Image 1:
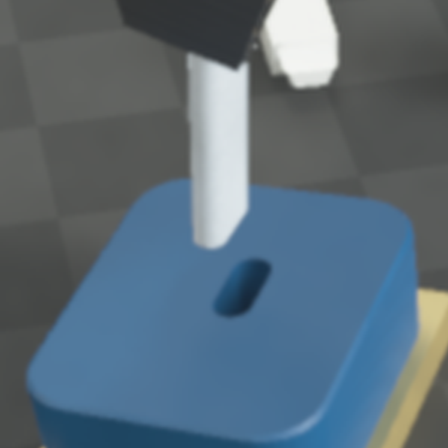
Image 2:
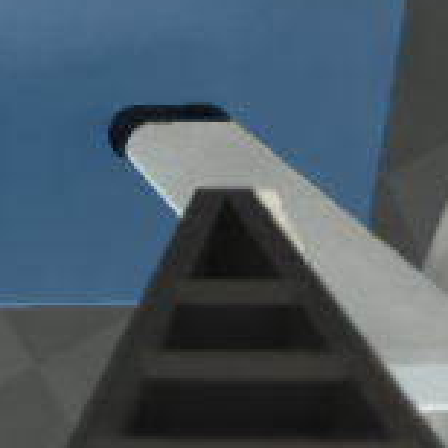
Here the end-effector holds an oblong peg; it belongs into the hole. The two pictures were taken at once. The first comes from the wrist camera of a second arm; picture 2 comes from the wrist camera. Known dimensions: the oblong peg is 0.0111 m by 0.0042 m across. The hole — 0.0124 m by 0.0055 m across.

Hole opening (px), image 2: (169, 131)
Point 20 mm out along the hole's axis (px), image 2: (227, 174)
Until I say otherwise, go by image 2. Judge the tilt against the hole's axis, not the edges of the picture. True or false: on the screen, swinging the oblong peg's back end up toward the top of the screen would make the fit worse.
False
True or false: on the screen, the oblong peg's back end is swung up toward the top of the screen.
False
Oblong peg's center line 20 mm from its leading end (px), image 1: (218, 91)
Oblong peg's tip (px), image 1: (220, 226)
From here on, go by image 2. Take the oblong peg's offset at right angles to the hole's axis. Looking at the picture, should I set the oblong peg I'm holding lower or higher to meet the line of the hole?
lower
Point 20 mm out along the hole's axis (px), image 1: (222, 162)
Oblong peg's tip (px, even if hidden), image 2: (184, 142)
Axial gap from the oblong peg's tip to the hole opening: 11.0 mm
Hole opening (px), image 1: (242, 287)
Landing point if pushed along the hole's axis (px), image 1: (231, 293)
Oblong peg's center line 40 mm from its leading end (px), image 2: (373, 323)
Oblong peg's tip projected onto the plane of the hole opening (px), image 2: (155, 122)
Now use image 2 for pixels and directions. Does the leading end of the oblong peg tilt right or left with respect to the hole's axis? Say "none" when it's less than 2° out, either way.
Left
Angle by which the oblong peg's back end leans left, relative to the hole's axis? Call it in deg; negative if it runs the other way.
-3
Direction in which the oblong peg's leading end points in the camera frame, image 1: [0.03, 0.73, 0.68]
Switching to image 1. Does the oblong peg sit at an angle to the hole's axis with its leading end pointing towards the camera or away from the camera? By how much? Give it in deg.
0°
